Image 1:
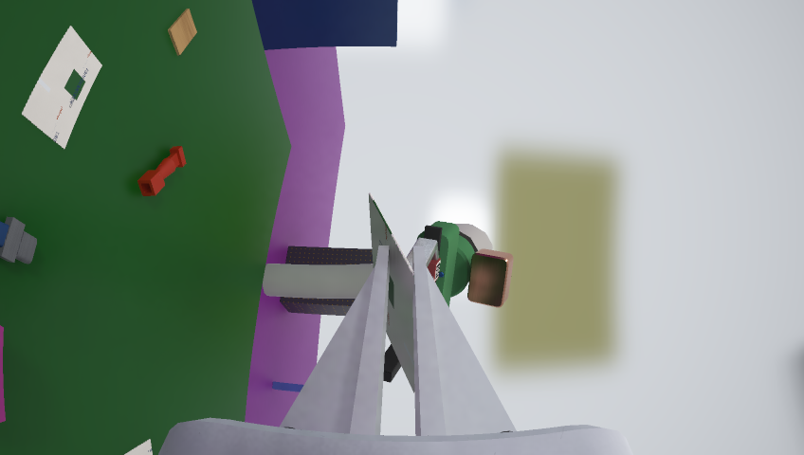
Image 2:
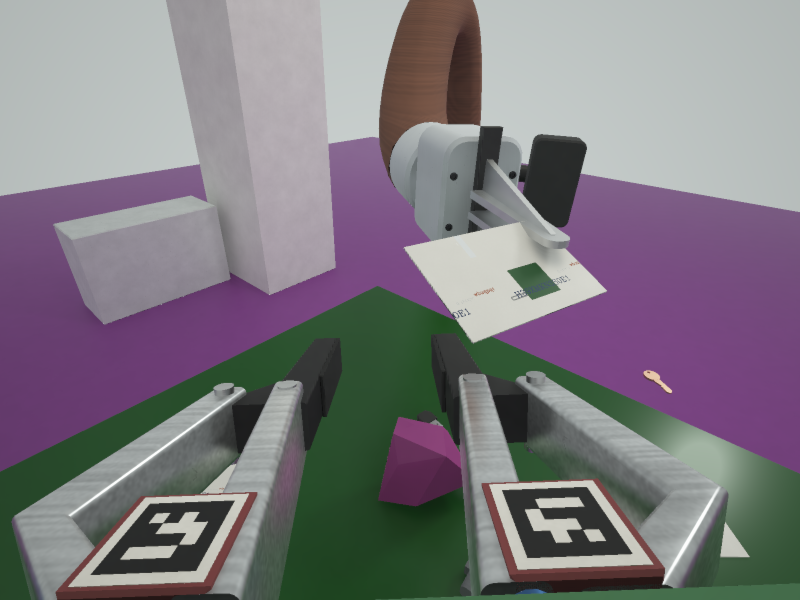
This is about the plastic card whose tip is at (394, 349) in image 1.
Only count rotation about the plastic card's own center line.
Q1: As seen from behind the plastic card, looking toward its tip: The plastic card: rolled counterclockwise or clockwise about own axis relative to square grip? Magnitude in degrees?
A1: Counterclockwise, 23°
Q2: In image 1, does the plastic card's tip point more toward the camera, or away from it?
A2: Away
